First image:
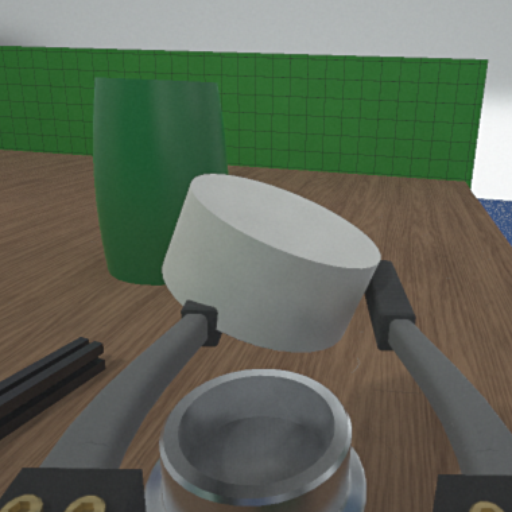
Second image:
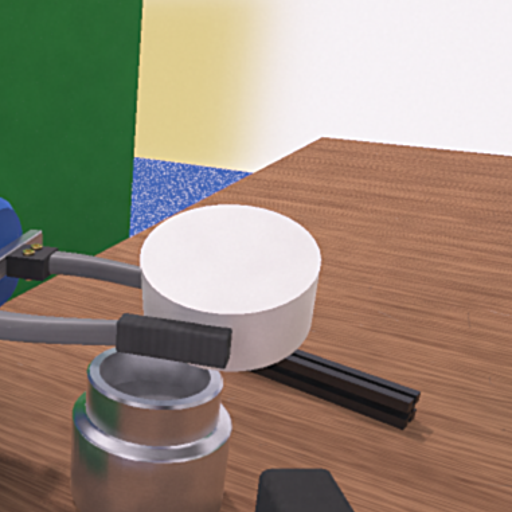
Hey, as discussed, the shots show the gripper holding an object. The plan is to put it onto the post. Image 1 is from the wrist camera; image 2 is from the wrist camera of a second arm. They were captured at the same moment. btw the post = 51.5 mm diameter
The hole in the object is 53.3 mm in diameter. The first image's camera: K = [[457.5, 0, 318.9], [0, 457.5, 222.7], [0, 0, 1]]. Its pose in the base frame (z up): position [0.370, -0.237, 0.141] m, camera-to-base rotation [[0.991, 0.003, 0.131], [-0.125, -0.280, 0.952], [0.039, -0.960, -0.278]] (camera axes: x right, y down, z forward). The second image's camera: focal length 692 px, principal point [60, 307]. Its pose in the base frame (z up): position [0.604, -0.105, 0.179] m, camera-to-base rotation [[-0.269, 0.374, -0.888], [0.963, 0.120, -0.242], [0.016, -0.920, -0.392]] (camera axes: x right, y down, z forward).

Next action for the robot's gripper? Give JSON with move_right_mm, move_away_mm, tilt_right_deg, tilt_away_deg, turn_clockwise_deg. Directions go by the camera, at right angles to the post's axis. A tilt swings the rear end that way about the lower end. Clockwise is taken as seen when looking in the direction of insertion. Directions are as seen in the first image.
{"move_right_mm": 0.1, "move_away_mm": -23.5, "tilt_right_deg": -20, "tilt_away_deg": 3, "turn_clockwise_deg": 0}
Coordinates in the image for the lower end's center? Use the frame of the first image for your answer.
[258, 291]
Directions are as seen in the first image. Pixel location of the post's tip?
[258, 421]
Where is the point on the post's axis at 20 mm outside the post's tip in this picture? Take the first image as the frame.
[258, 357]
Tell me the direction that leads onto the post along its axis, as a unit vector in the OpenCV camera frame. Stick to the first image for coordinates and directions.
[-0.04, 0.96, 0.28]
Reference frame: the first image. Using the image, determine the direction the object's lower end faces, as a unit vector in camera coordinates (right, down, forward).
[-0.39, 0.88, 0.26]
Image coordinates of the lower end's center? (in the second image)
[225, 311]
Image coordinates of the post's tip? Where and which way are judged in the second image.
[154, 371]
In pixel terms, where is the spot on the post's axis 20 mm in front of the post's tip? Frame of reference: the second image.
[158, 324]
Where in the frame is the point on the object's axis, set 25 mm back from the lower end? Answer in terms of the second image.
[228, 256]
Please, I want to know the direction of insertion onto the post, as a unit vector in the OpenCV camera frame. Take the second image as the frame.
[-0.02, 0.92, 0.39]
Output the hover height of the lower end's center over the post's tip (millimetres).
28.0 mm
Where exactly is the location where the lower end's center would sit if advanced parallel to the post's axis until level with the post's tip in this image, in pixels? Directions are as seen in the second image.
[217, 380]
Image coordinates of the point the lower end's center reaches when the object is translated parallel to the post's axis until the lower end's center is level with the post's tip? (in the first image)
[257, 371]
